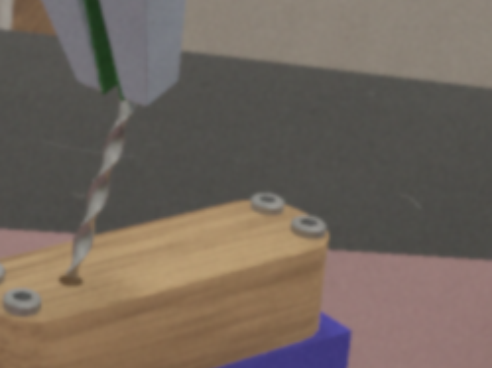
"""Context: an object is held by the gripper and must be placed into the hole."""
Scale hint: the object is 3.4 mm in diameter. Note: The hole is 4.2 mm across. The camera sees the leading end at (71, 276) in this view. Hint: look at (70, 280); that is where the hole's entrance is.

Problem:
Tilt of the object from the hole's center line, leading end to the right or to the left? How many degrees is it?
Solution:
14° left
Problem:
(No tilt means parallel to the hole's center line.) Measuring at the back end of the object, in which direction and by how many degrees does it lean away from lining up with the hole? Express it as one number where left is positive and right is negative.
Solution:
-14°
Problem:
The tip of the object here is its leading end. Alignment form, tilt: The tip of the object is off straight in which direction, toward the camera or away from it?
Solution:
The tip is off straight by 16° toward the camera.
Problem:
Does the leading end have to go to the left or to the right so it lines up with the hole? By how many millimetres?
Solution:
0.1 mm left
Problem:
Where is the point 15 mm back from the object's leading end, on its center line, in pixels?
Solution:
(98, 191)
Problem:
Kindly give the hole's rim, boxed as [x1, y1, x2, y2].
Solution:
[58, 274, 83, 286]
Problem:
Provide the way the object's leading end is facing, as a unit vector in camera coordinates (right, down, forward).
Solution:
[-0.31, 0.95, -0.01]
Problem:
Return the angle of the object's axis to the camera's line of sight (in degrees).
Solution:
79
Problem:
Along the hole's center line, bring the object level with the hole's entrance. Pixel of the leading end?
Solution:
(71, 280)
